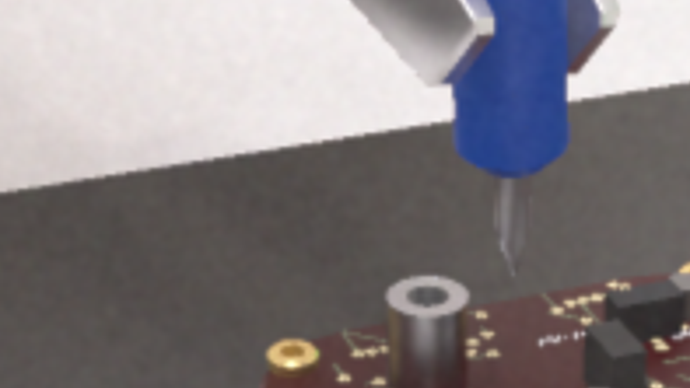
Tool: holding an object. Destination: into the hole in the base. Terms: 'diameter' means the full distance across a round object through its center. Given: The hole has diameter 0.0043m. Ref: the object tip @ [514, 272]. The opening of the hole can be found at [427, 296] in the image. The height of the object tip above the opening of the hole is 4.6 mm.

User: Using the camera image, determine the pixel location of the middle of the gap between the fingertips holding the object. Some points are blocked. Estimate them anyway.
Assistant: [529, 55]
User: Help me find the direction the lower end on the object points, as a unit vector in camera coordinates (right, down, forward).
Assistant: [0.02, 0.84, 0.55]
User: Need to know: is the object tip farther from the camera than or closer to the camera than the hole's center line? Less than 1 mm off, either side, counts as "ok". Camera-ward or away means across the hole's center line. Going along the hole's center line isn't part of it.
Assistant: closer
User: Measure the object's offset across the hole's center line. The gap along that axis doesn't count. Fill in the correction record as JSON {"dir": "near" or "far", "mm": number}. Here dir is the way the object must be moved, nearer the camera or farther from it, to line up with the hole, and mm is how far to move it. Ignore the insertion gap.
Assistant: {"dir": "far", "mm": 3}
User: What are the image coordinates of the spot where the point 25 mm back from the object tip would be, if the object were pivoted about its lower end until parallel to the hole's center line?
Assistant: [519, 33]
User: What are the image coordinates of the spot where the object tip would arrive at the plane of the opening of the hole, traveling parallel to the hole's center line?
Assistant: [513, 314]
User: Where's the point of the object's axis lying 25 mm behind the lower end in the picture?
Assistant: [509, 43]
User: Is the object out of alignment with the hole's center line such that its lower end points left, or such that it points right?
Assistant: right
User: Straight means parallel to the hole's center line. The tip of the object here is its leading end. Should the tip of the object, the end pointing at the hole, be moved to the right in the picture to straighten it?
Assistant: No
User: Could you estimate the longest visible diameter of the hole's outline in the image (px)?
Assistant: 43 px
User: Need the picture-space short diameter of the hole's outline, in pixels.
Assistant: 21 px
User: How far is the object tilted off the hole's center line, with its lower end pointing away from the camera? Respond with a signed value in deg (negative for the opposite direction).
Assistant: 5
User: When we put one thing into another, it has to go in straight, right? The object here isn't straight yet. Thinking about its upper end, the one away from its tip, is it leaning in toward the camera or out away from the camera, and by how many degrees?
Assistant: In toward the camera, 5 degrees.
